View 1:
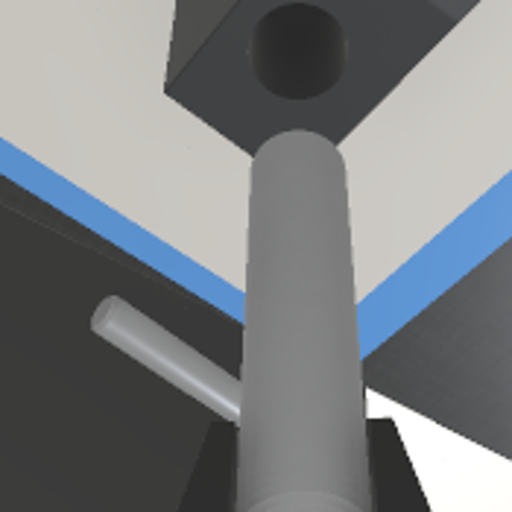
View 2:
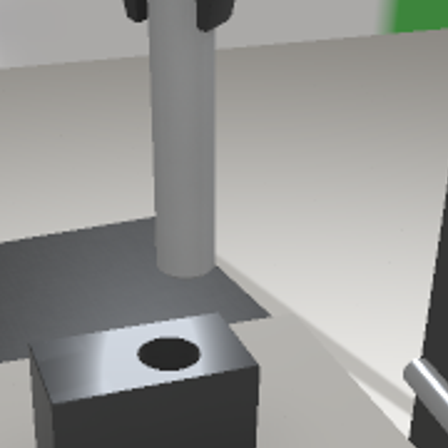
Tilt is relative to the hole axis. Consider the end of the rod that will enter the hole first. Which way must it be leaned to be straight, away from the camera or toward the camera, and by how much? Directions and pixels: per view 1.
Toward the camera, 3.1°

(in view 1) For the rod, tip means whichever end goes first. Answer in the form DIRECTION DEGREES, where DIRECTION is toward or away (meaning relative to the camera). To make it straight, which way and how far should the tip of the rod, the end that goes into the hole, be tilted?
toward 3.1

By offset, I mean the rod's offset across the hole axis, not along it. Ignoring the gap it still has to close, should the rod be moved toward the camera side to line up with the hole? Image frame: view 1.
Yes
